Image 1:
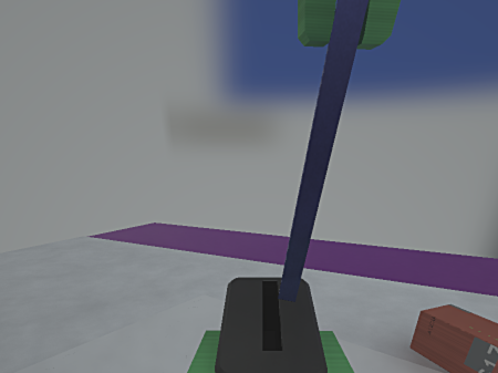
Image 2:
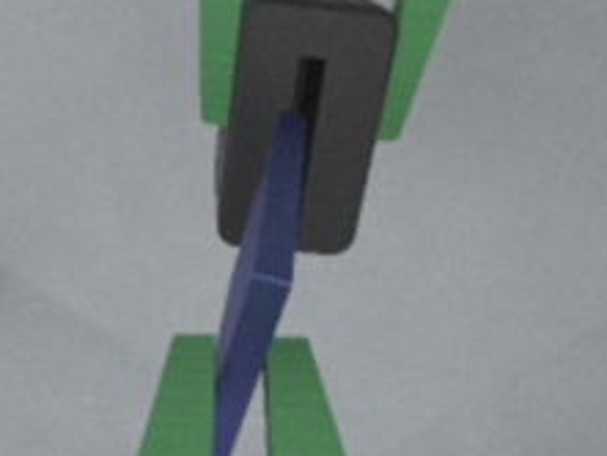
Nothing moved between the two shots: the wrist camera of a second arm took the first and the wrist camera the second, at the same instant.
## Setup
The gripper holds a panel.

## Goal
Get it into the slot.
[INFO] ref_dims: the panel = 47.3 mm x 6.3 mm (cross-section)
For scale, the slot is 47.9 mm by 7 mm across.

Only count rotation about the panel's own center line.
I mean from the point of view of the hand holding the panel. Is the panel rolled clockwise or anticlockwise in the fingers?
clockwise
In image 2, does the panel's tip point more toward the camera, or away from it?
away
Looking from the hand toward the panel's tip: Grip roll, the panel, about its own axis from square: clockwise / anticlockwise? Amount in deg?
clockwise, 13 degrees
